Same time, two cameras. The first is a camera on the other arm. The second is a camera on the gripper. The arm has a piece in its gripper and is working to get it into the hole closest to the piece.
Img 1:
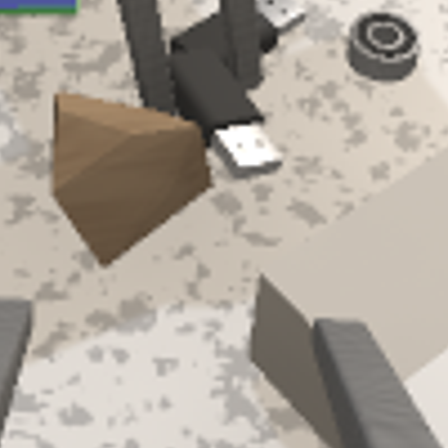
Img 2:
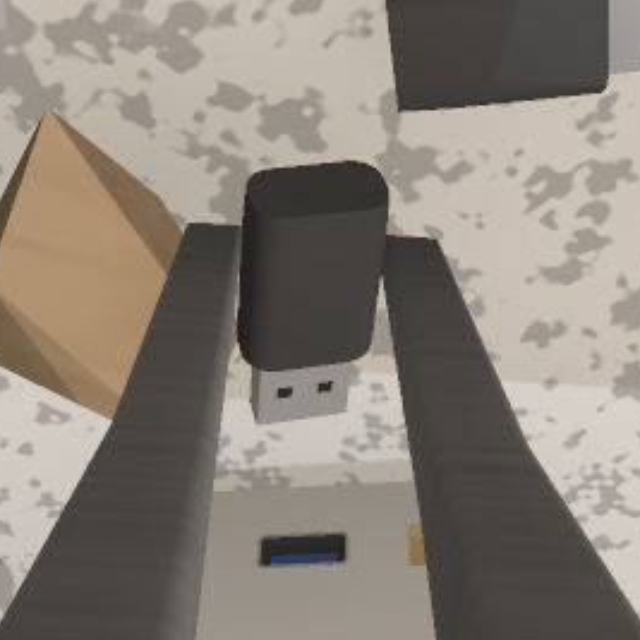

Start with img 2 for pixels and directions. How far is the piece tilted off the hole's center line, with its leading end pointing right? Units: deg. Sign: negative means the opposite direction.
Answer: -10
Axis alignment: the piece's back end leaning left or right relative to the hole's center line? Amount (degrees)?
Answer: right, 10°
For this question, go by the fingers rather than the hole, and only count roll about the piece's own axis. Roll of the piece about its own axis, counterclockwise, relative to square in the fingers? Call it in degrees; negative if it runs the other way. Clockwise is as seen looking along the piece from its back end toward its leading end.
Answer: 15
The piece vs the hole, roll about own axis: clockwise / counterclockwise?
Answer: counterclockwise
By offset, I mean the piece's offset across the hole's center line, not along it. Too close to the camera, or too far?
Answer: Too close.
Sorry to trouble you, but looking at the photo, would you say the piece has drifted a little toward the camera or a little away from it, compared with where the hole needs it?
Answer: toward
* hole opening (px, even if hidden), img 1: (342, 268)
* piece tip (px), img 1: (260, 170)
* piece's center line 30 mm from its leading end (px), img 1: (196, 81)
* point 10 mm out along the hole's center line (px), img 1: (311, 237)
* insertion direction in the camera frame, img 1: [0.61, 0.66, -0.44]
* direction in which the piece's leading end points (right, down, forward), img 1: [0.46, 0.74, -0.49]
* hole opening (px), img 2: (302, 549)
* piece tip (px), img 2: (297, 407)
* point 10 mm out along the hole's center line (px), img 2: (295, 506)
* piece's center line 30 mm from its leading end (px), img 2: (314, 231)
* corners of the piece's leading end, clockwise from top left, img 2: (249, 401), (337, 388), (346, 413), (256, 427)
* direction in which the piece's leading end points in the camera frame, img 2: [-0.07, 0.79, 0.61]
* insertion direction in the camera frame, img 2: [0.10, 0.79, 0.60]
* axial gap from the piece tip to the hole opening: 30.5 mm
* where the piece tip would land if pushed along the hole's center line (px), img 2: (320, 551)
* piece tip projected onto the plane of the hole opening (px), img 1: (351, 260)
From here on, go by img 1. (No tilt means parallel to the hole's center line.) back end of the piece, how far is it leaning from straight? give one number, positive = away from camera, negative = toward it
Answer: +5°
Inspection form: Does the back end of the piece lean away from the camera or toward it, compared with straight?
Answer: The back end leans 5° away from the camera.
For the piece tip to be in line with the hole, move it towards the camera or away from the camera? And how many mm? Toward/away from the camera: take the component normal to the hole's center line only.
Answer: towards, 0.9 mm
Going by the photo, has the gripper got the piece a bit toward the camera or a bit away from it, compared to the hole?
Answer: A bit away from the camera, 0.9 mm.
